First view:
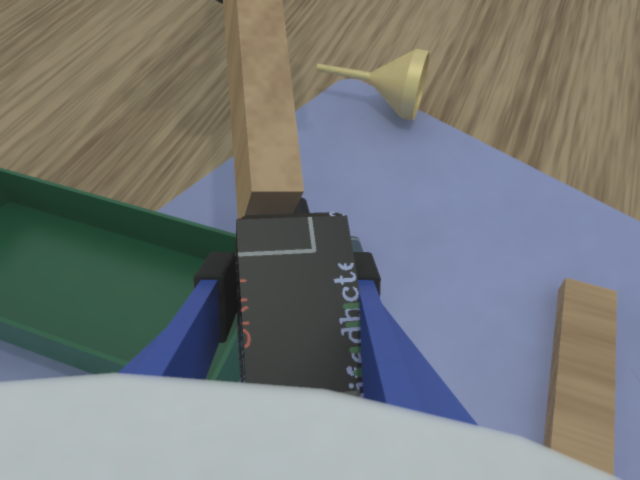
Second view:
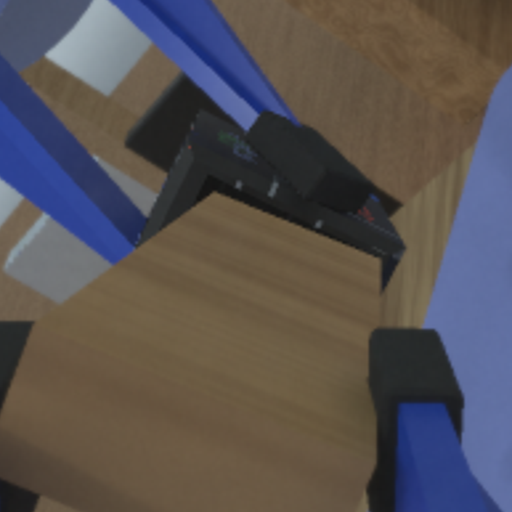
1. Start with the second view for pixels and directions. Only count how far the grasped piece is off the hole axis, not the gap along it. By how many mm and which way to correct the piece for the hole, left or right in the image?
1.6 mm left

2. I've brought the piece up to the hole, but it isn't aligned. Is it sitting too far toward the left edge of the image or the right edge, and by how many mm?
The right edge, 1.6 mm

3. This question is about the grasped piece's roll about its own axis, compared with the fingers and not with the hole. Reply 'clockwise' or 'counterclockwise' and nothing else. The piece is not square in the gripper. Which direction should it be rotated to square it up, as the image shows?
counterclockwise

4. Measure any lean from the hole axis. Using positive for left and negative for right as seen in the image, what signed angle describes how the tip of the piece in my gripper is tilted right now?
-6°

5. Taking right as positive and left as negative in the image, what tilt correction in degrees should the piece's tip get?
-6°

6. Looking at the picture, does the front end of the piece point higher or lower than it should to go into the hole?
lower

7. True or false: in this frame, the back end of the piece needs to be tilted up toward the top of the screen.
False

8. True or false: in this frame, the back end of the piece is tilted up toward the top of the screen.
True

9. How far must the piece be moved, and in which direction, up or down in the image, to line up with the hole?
1.3 mm down

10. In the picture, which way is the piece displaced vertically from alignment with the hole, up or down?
Up

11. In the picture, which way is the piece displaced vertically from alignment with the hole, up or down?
Up

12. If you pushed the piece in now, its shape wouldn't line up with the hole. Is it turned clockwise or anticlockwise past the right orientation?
It's turned anticlockwise past it.
